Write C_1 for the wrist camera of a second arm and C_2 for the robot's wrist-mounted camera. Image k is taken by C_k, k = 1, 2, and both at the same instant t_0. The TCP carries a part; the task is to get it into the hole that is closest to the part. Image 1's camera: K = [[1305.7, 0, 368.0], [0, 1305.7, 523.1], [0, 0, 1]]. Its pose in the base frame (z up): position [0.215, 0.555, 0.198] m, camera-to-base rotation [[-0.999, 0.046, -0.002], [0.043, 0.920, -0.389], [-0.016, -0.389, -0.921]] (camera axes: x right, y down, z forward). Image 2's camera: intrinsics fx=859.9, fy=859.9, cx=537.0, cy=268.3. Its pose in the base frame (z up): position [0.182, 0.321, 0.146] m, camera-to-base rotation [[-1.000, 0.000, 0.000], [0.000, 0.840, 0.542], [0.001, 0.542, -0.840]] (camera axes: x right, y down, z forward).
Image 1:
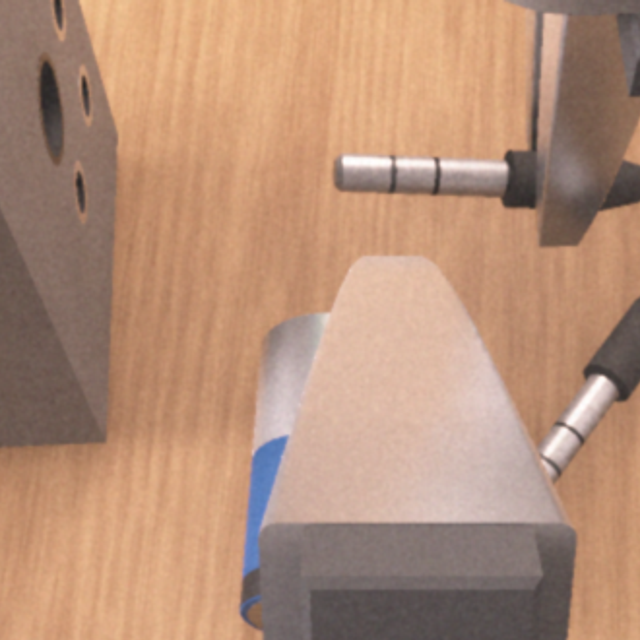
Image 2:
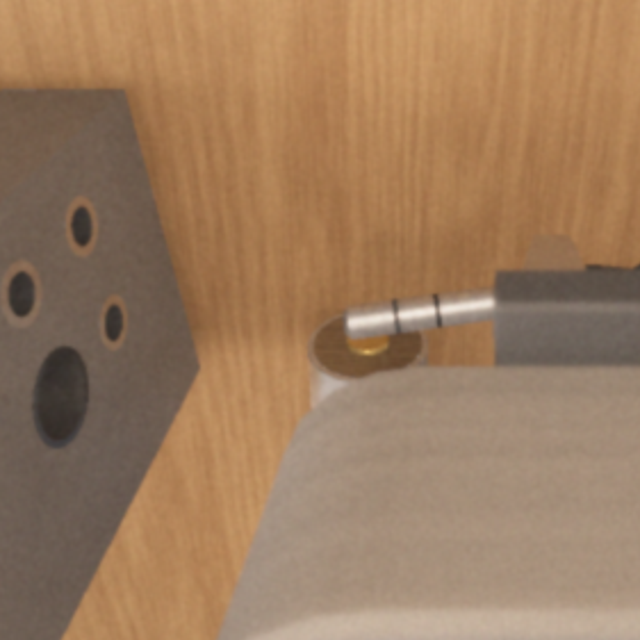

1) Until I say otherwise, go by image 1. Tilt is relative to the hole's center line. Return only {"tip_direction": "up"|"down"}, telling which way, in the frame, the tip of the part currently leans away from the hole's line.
{"tip_direction": "up"}
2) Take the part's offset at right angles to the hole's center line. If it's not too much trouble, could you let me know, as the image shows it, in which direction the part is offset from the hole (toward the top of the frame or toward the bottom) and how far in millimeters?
Toward the top of the frame, 1.3 mm
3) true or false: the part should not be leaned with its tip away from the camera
false
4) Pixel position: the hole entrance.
(80, 192)
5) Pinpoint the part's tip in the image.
(334, 172)
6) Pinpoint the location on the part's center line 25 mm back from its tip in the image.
(479, 177)
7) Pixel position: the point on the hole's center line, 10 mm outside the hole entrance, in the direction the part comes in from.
(139, 189)
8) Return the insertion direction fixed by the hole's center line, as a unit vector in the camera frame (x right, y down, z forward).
[-1.00, 0.05, 0.00]
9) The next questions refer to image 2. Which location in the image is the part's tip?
(344, 323)
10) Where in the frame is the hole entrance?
(113, 322)
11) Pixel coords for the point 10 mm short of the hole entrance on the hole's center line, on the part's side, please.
(168, 322)
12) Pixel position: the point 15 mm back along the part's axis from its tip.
(426, 311)
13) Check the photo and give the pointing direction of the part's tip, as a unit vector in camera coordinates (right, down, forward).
[-0.98, 0.13, -0.13]
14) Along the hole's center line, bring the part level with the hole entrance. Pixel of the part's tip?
(109, 323)
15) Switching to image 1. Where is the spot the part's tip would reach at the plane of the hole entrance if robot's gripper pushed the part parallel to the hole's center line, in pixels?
(79, 184)
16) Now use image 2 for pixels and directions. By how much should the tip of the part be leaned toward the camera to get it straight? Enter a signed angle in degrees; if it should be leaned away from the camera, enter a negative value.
-7°
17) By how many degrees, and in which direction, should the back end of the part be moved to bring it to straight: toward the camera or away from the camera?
7°, toward the camera
